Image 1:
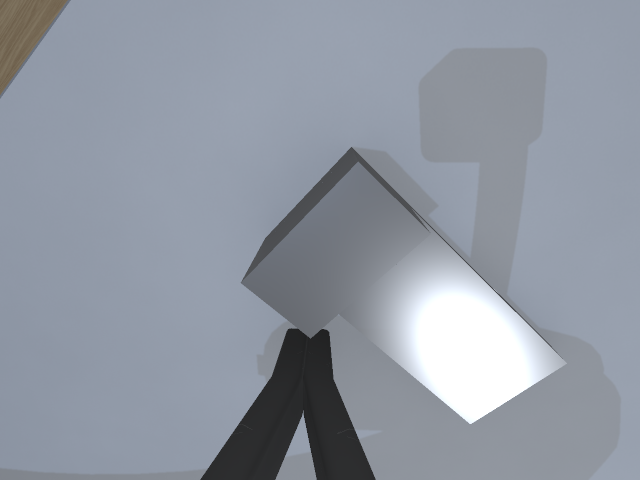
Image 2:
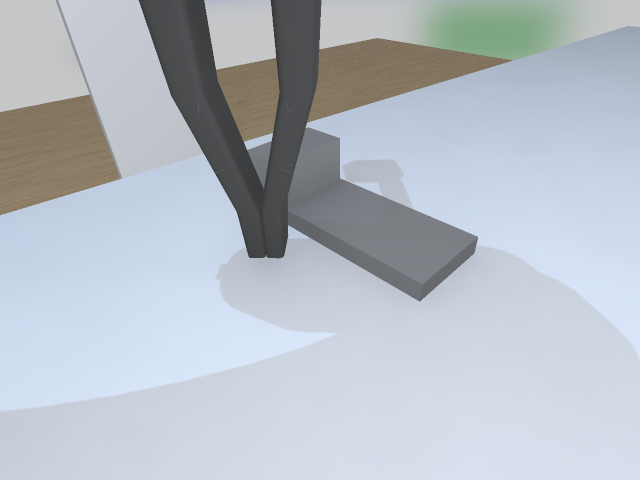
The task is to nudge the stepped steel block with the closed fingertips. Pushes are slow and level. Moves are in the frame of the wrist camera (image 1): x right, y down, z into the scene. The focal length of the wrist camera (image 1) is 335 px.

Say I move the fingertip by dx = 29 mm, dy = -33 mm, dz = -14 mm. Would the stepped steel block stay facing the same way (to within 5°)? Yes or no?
Yes

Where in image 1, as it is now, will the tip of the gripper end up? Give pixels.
[378, 280]
